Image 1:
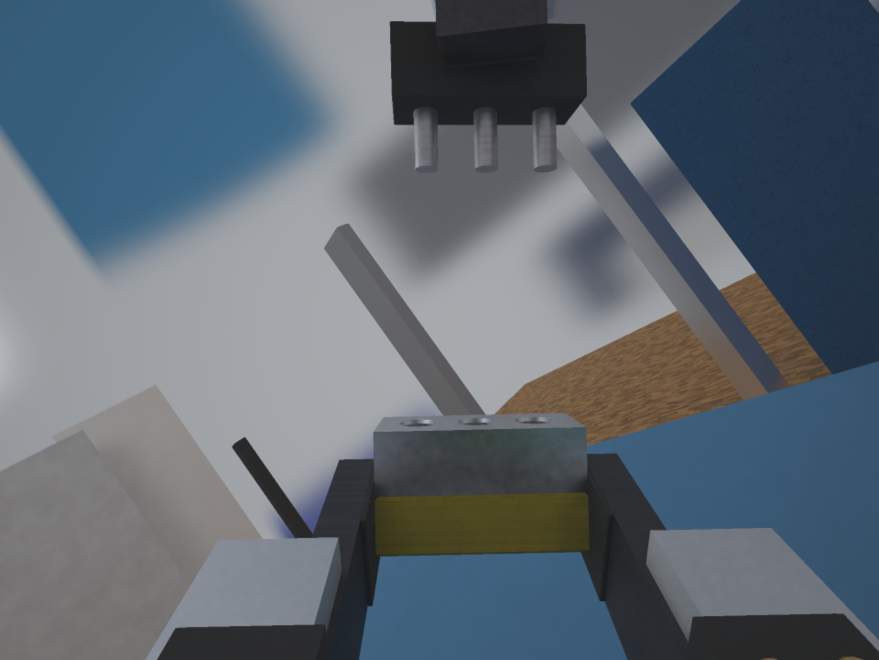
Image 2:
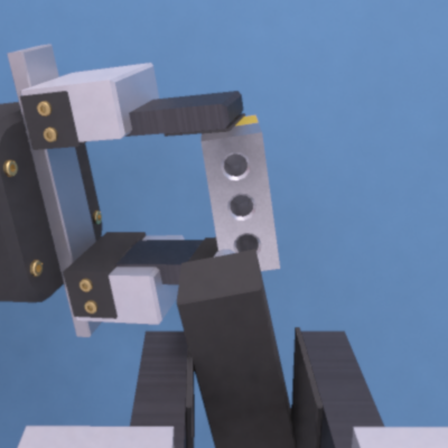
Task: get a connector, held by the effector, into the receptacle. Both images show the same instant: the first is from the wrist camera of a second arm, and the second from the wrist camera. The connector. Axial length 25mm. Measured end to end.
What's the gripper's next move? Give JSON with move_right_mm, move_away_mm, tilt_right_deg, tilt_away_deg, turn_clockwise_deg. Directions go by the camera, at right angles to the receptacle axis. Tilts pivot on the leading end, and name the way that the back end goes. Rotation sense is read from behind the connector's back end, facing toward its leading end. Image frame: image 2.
{"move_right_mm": 3.6, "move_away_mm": -3.2, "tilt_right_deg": 1, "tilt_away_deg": 0, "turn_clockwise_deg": 4}
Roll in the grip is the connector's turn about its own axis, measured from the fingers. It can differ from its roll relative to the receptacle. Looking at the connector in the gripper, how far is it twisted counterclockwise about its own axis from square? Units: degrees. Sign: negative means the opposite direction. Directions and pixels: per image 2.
+12
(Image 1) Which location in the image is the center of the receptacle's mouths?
x=476, y=421
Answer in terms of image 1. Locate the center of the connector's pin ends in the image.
x=486, y=169
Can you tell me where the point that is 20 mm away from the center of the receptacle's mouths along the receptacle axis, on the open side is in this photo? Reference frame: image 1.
x=474, y=325
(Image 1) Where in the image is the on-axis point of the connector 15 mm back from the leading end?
x=484, y=94
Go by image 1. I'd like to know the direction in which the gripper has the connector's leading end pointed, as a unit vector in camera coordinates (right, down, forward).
[0.03, 1.00, 0.01]
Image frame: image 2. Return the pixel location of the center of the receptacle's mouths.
x=241, y=206
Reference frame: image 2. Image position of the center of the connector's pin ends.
x=238, y=314
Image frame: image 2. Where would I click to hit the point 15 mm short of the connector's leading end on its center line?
x=241, y=359
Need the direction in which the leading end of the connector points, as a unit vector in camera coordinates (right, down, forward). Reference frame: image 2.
[0.05, -0.29, 0.96]
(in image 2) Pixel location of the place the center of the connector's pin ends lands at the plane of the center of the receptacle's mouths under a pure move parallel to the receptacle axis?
x=230, y=218
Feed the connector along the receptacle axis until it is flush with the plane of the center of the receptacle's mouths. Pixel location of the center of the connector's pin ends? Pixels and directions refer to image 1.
x=492, y=424
